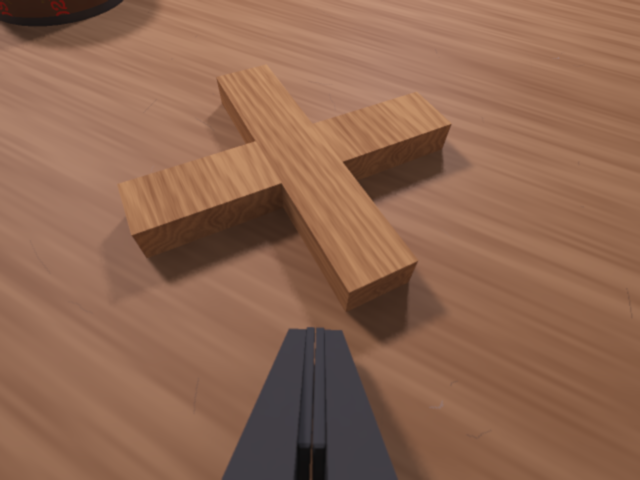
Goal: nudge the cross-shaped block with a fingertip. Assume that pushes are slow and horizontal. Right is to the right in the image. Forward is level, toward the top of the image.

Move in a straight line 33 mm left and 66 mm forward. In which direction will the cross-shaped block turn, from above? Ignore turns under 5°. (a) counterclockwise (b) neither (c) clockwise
c

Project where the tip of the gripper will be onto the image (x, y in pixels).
(233, 178)

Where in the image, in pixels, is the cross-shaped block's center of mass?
(298, 164)

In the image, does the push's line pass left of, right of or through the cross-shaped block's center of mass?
Left of it

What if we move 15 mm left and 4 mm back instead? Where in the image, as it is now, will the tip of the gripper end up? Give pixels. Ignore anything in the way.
(264, 355)

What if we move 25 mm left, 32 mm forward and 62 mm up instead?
(197, 84)

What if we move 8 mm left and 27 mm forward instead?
(290, 265)
